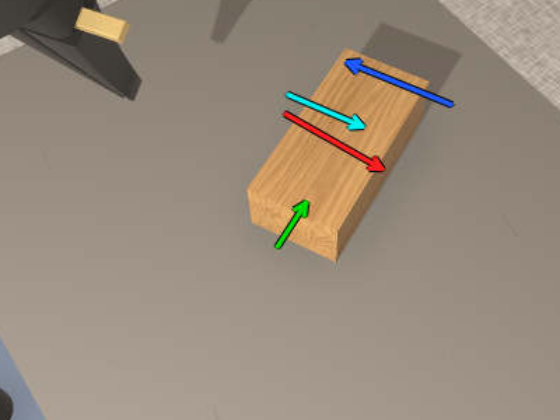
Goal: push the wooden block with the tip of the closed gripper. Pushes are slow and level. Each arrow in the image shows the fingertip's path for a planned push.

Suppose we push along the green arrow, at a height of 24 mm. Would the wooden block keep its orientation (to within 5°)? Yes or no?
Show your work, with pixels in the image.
The push goes from (277, 246) to (305, 203).
In the image, it goes mostly up.
The center of mass is at (341, 151).
The push's line passes through the center of mass.
Pushing up, through the center of mass, slides it with almost no turn.
Answer: Yes
